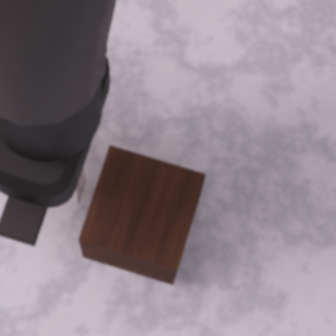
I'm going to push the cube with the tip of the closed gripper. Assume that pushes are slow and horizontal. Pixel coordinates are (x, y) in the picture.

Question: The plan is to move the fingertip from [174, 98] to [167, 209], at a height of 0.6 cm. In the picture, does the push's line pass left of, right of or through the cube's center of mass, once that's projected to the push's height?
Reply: Right of it

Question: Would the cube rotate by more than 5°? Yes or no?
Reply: Yes
